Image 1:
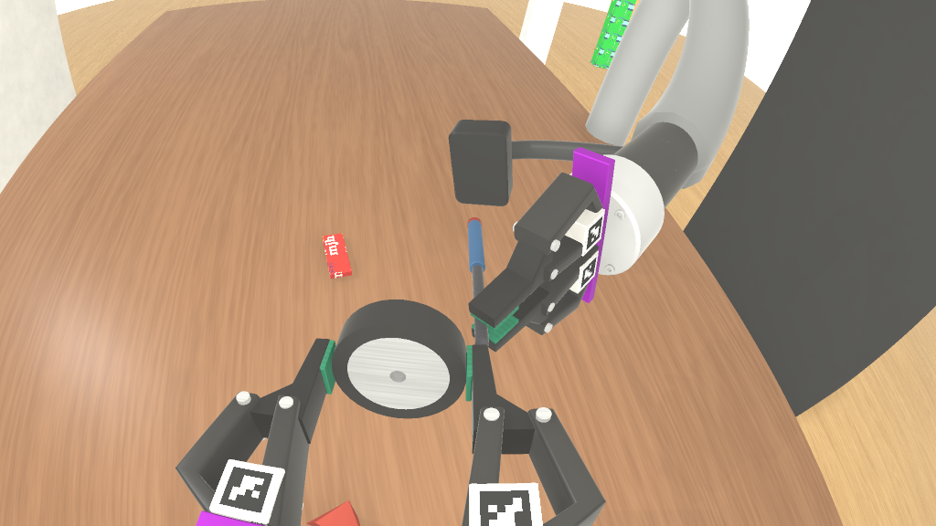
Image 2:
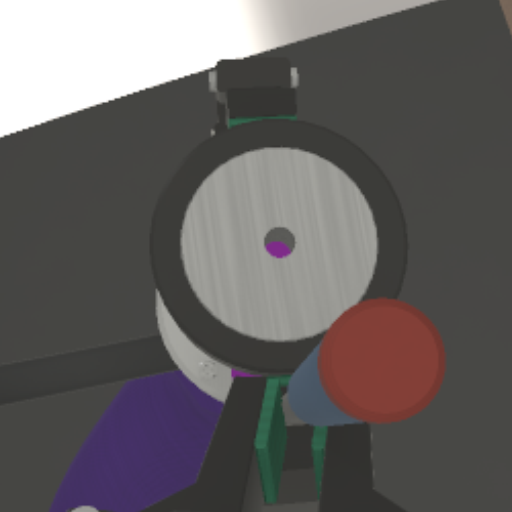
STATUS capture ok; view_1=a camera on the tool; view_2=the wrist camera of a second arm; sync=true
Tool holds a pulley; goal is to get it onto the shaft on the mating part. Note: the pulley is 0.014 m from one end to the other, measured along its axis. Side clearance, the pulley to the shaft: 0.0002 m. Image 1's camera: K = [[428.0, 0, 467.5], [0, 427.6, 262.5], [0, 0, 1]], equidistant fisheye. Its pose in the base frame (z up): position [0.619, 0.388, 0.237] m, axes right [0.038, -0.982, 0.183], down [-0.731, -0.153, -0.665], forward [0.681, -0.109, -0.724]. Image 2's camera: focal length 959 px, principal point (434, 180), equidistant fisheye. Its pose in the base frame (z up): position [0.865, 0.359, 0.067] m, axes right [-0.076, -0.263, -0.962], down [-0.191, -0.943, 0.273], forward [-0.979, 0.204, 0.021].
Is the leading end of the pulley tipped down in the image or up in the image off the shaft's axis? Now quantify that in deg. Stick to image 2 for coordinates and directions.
down, 1 degree
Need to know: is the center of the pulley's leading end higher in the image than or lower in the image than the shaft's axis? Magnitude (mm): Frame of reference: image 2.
higher, 29.2 mm
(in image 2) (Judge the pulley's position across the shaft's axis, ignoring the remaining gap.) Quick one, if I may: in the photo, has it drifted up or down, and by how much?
Up, 29.2 mm
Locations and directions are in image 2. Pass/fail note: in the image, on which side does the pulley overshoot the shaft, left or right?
Left
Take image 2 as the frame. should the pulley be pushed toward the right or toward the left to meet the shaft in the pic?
toward the right
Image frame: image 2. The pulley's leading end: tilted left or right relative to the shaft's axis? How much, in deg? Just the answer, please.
0 degrees
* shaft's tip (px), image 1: (482, 346)
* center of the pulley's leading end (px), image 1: (402, 349)
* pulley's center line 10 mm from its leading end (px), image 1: (399, 368)
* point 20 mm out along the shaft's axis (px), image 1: (484, 385)
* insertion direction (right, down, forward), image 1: [-0.01, -0.51, 0.86]
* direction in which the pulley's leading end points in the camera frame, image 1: [0.00, -0.51, 0.86]
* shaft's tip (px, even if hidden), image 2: (294, 406)
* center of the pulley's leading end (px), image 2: (279, 242)
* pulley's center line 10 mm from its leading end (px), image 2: (277, 252)
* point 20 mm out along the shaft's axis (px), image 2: (288, 409)
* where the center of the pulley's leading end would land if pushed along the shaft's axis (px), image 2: (280, 239)
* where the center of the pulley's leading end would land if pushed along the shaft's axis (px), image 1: (403, 344)
